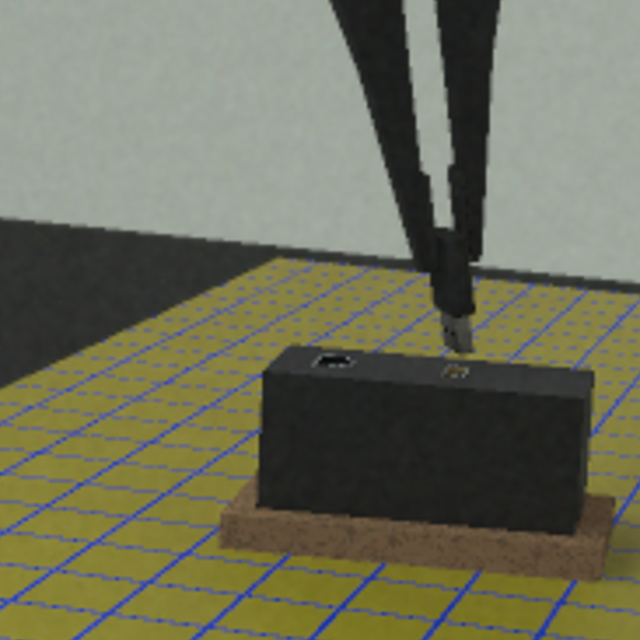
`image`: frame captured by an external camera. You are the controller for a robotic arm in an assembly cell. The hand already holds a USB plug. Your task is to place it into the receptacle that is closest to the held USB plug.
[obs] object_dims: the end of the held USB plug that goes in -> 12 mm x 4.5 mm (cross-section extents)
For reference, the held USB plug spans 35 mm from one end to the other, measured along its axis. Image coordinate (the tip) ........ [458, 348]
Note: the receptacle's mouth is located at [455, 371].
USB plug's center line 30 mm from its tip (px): [447, 249]
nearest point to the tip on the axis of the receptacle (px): [457, 350]
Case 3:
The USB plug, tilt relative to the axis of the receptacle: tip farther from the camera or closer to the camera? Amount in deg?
farther, 6°
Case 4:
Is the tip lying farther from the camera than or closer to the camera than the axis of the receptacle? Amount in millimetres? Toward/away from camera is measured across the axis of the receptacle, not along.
Unclear from this view: probably between 2 mm closer and 17 mm farther. A closer look or another angle would help.
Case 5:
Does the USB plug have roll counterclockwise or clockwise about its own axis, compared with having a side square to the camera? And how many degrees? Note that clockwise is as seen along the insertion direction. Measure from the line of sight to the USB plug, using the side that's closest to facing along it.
Hard to tell from this view: somewhere between 16° counterclockwise and 56° counterclockwise. A closer look or another angle would help.
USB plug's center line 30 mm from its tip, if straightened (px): [465, 246]
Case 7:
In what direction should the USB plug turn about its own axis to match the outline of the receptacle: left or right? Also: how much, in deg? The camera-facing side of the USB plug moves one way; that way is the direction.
Unclear from this view: probably between 42° left and 3° left. I'd look again from closer, or from another side.
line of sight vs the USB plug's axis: 72°
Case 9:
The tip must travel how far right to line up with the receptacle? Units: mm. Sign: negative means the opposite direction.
0
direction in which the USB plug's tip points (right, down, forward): [0.09, 0.97, 0.24]
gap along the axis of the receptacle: 6 mm
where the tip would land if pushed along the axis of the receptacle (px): [457, 370]
